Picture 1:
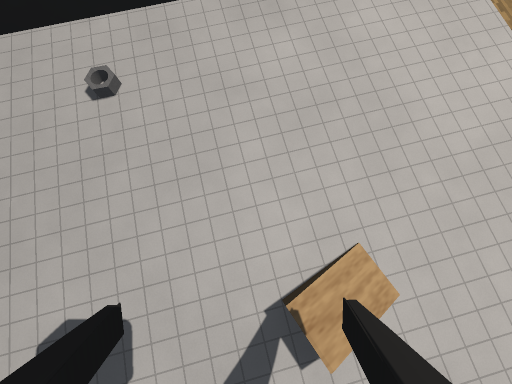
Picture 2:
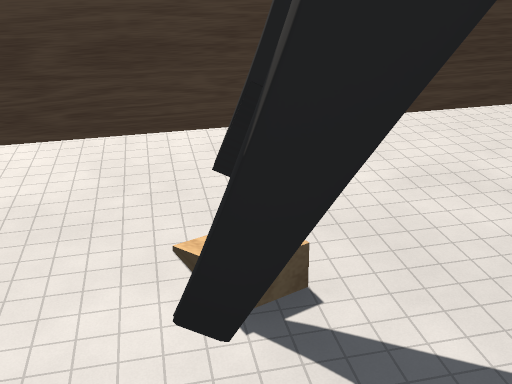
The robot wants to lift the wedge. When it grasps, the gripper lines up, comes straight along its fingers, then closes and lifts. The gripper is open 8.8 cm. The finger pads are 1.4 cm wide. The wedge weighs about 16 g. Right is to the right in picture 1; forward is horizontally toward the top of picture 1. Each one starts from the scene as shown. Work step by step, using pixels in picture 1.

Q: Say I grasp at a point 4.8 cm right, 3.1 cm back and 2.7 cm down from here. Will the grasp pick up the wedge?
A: Open fingertips: [244, 379] and [431, 374]
Their height above the table: 2.4 cm
Way in: clear.
Between the pads: nothing. They close 0.2 cm short of it.
Answer: No.

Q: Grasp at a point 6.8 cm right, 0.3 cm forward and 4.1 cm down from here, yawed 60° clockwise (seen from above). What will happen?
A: Open fingertips: [315, 227] and [412, 372]
Their height above the table: 1.1 cm
Way in: clear.
The fingers overlap it by 0.6 cm from their tips.
Width at the pads: 3.6 cm
Once gripped, the pads press on it head-on.
Weight: about 16 g
Center of mass: [333, 306]
The pads can hold that.
Answer: It's held firmly, and lifts cleanly.

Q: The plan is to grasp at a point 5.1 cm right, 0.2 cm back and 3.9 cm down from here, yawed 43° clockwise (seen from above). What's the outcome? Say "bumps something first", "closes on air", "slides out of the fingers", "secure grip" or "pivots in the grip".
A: Open fingertips: [270, 250] and [400, 366]
Their height above the table: 1.2 cm
Way in: clear.
The fingers overlap it by 1.2 cm from their tips.
Width at the pads: 4.0 cm
Once gripped, the pads press on it about 15° from head-on.
Weight: about 16 g
Center of mass: [333, 306]
The pads can hold that.
Answer: secure grip

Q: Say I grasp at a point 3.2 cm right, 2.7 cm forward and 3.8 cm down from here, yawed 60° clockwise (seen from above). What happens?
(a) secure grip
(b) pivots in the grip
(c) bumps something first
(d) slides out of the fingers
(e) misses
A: Open fingertips: [255, 188] and [342, 321]
Their height above the table: 1.3 cm
Way in: a finger hits the wedge at [330, 336].
Answer: c

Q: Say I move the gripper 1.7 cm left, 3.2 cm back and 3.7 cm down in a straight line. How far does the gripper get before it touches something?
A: Path of the gripper's tip: [232, 315] to [205, 370]
Height above the table: 5.1 cm to 1.4 cm
Nothing is in the way.
Answer: All the way
